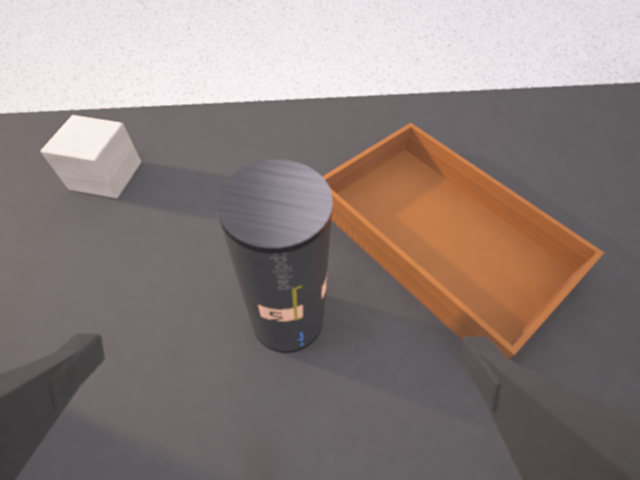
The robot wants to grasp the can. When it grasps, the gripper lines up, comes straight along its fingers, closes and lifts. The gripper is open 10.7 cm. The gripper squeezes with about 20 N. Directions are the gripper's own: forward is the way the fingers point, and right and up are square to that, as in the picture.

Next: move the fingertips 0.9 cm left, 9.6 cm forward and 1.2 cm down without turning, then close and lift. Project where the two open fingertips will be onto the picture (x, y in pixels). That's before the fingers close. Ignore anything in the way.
(182, 273) and (378, 275)

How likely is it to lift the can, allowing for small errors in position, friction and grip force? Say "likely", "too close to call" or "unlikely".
likely

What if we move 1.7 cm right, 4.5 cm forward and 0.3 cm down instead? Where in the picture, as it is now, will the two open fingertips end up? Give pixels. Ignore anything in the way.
(204, 297) and (460, 299)

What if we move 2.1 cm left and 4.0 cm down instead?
(54, 457) and (383, 457)
